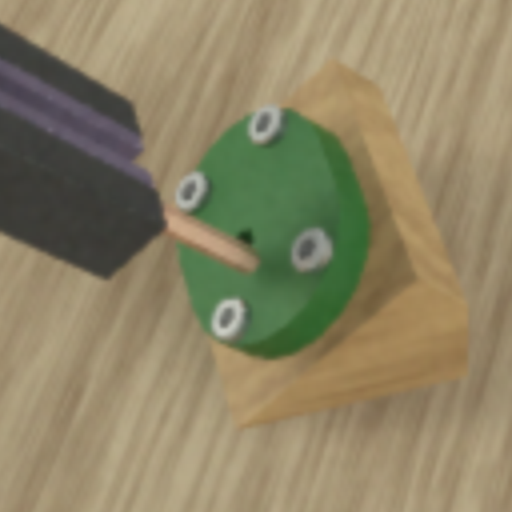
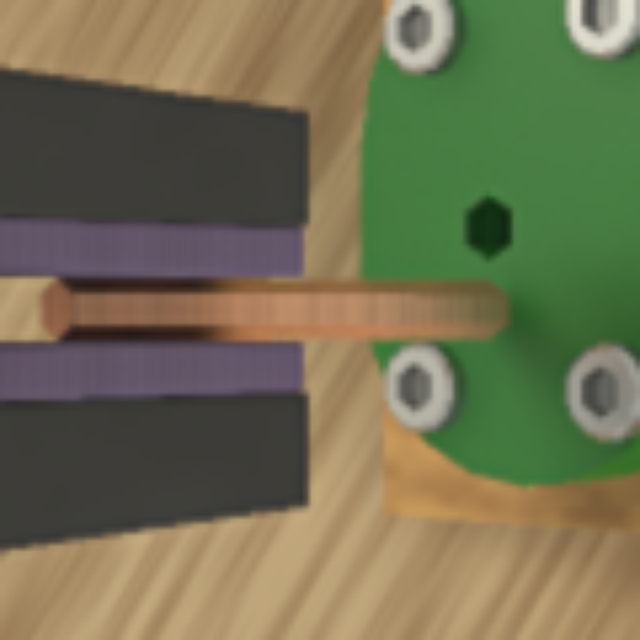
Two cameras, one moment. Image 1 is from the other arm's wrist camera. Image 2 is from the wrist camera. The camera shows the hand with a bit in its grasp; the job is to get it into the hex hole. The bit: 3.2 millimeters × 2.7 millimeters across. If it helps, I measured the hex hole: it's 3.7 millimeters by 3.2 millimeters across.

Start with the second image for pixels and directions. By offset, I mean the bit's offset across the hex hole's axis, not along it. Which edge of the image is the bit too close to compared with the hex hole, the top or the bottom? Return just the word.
bottom

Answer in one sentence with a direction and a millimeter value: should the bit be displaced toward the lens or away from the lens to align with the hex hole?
It should be displaced 1.3 mm away from the lens.

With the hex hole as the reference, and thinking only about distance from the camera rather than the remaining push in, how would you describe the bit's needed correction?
Further from the camera
